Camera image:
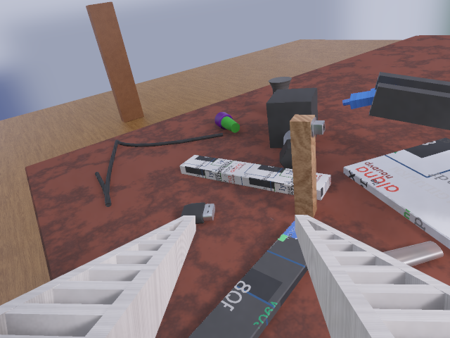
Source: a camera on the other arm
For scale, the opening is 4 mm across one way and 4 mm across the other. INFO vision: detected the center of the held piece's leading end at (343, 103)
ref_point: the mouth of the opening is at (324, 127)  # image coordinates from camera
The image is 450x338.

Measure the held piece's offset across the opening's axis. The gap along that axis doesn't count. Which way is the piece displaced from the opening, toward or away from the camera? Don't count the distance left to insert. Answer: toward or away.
away

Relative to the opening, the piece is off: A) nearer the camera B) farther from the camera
B

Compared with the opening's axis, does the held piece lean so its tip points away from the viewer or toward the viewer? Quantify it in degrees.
Can't tell exactly from this view: somewhere between 23° toward and 18° away. I'd look again from closer, or from another side.

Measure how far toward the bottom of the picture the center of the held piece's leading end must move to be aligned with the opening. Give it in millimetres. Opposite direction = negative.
15.7

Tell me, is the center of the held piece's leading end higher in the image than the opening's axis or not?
yes

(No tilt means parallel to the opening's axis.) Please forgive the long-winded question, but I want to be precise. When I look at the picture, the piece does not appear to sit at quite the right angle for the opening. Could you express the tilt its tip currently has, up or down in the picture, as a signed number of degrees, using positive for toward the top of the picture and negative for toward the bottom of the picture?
-11°

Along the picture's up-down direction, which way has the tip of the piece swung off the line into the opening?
Downward

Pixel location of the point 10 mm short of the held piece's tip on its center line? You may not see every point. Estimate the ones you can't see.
(359, 99)

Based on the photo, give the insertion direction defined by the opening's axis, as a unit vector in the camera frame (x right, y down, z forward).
[-0.89, -0.09, 0.45]

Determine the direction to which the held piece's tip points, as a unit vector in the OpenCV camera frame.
[-0.85, 0.09, 0.52]

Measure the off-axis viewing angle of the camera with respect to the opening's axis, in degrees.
80°

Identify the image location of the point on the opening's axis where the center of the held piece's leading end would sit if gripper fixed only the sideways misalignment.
(338, 128)

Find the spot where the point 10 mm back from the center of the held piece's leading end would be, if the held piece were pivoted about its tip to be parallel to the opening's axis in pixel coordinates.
(359, 102)

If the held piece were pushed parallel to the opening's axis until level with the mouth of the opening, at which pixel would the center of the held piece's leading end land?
(329, 103)
